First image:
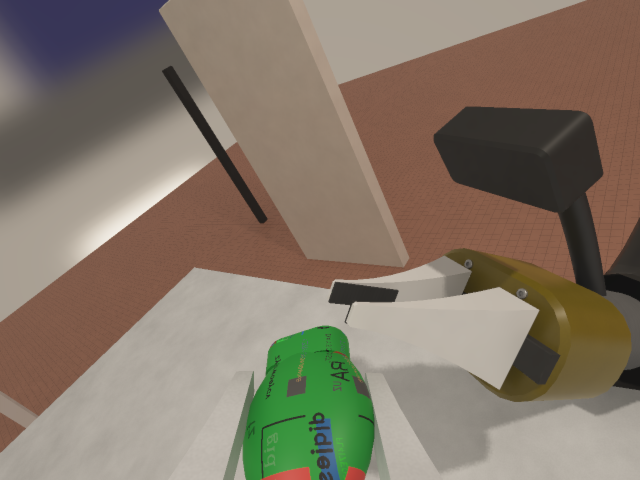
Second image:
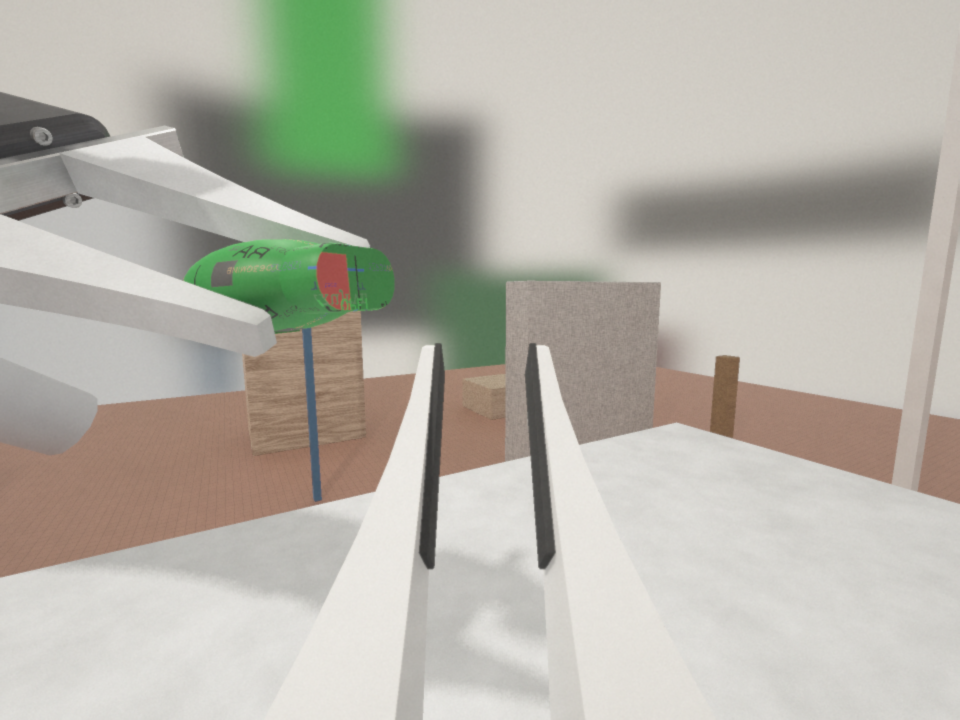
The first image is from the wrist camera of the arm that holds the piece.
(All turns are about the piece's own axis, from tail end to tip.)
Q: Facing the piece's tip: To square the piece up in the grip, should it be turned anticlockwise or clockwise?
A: Anticlockwise

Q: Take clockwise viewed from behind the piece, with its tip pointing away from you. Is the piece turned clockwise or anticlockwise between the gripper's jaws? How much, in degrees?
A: Anticlockwise, 27°

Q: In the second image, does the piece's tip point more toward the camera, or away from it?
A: Toward
